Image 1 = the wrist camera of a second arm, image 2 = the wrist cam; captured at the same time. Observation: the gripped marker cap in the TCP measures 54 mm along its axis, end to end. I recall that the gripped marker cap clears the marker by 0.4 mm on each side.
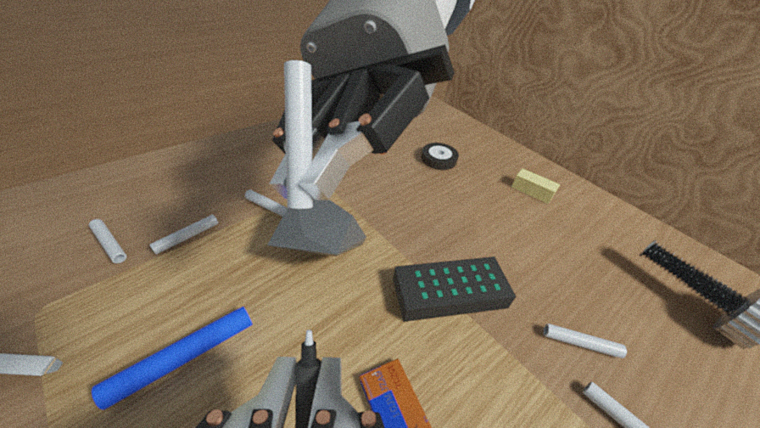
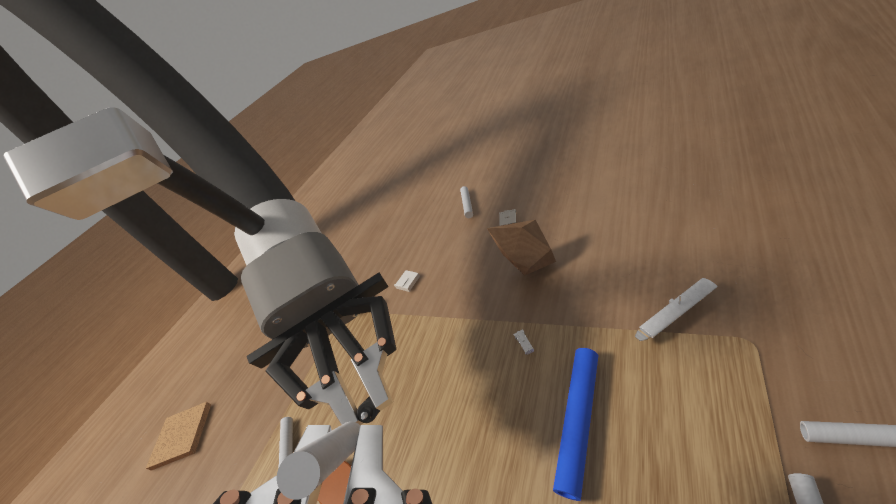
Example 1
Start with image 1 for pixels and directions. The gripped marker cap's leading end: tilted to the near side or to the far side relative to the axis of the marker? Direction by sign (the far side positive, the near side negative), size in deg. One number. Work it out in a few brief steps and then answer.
If it were straight, the gripped marker cap would be seen about 88° from end-on
It's seen about 84° from end-on
Its back end leans 88 - 84 = 4° to the near side, so its leading end points to the far side
=> +4
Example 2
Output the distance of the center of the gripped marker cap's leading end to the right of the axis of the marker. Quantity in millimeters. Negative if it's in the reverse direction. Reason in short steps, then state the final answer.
Leading end at (299, 207), marker at (308, 330)
Gap along the axis ≈ 50.3 mm
Pushed straight on, it lands at (299, 330)
Its miss has a component of 9.4 px left
Scale that way ≈ 2.52 px/mm
Offset = 9.4 / 2.52 = 3.7 mm
=> -3.7
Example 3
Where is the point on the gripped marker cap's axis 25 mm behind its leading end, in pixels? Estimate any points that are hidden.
(298, 143)
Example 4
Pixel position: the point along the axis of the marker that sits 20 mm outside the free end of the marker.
(309, 282)
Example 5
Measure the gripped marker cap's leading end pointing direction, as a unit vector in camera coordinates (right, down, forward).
[-0.01, 0.99, 0.12]
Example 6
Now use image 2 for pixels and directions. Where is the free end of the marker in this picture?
(362, 417)
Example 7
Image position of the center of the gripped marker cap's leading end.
(350, 435)
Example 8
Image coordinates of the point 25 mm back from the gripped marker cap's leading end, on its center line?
(332, 449)
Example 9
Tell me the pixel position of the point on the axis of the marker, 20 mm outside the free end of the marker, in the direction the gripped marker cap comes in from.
(355, 425)
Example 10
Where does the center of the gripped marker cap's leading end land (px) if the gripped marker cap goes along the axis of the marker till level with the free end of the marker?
(369, 412)
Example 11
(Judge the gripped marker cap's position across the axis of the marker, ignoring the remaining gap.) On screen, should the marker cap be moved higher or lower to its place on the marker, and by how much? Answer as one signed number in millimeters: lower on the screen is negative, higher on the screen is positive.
-2.1 mm
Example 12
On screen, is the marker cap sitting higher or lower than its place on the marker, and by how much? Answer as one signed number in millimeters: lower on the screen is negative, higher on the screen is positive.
+2.1 mm
